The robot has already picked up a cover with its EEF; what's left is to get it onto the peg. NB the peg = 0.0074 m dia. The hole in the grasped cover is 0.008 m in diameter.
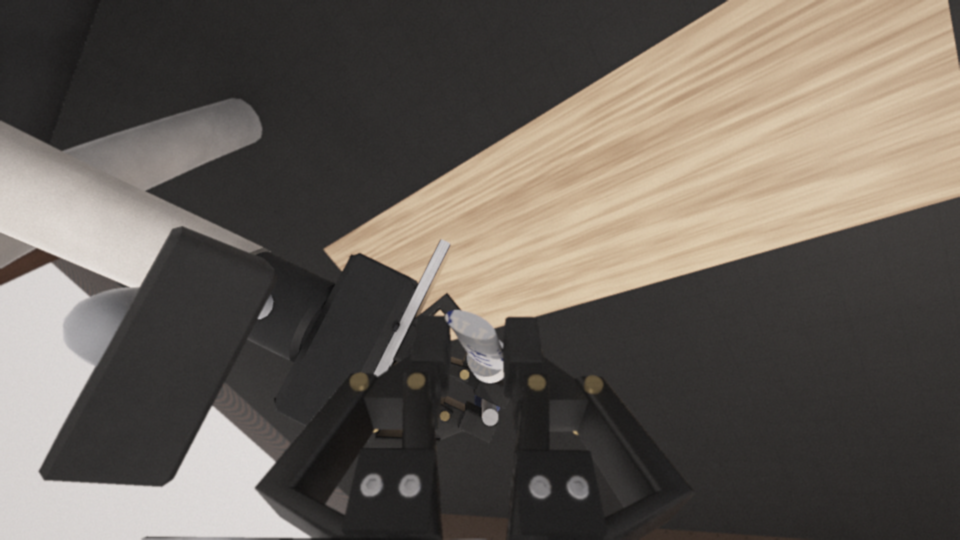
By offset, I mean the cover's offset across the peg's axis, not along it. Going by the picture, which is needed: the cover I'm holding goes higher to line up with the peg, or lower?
lower

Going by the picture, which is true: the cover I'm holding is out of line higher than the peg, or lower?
higher

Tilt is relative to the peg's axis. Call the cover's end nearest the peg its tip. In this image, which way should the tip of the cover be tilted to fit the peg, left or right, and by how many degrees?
Left, 10.9 degrees

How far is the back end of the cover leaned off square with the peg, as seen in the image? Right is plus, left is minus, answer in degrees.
-10.9°

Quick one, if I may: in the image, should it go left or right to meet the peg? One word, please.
right

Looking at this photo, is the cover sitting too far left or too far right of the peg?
It's sitting too far left.

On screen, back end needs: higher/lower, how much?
Lower, 23.3°
